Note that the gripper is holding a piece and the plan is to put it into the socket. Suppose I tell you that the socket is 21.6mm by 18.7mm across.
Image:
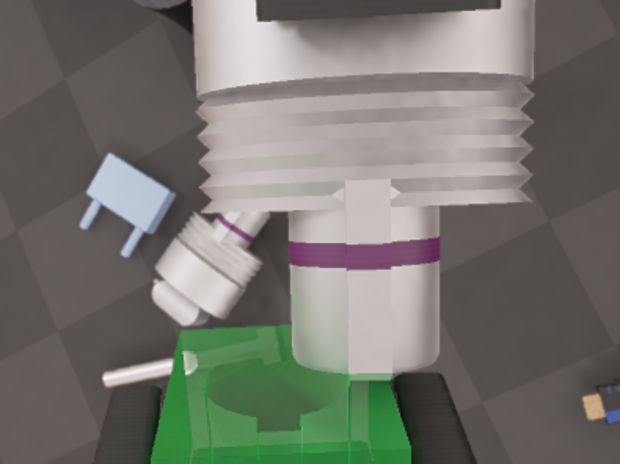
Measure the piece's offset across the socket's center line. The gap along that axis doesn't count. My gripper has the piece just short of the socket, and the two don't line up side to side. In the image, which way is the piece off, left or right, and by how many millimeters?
Right, 11.2 mm
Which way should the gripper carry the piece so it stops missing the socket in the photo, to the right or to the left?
It should carry it to the left.
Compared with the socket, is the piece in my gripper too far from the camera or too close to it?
It's too far from the camera.
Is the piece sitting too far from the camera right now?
Yes
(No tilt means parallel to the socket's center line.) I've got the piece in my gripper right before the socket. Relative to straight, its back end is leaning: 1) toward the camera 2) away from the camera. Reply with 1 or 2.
2
